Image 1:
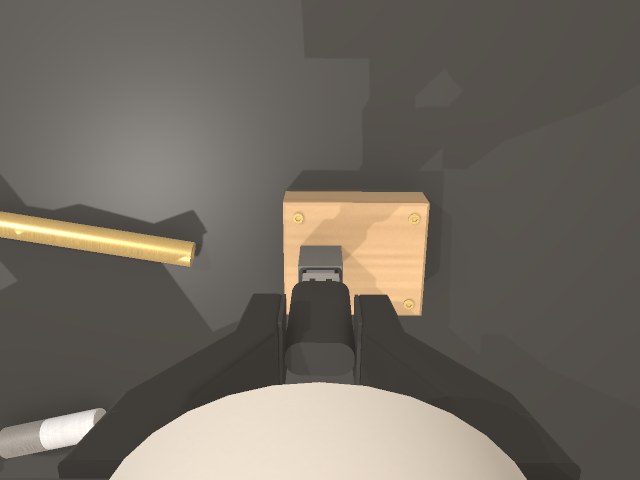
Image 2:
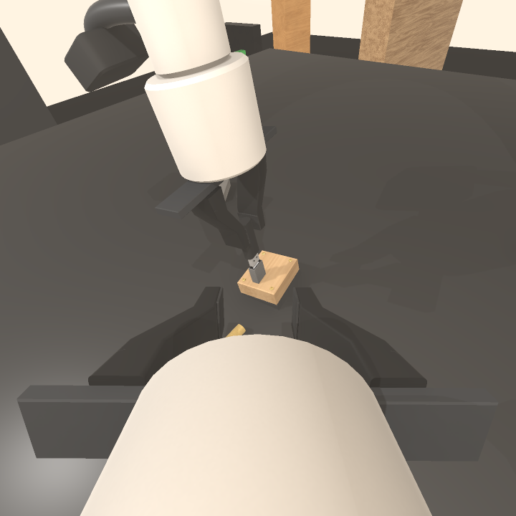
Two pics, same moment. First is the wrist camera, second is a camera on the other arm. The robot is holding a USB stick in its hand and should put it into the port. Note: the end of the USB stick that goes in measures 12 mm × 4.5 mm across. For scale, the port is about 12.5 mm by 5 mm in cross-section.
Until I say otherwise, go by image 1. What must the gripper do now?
It's lined up and straight, so guide it straight in.
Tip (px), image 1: (320, 279)
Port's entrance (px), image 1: (320, 276)
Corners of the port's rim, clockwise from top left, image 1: (301, 269), (339, 270), (339, 283), (301, 283)
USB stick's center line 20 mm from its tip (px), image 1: (320, 306)
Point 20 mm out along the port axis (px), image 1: (320, 303)
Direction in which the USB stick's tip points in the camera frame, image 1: [0.01, -0.33, 0.94]
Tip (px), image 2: (254, 262)
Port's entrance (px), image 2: (255, 264)
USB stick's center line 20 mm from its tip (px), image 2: (250, 247)
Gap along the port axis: 2.0 mm
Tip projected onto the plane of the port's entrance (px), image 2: (255, 263)
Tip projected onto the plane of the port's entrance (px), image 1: (320, 276)
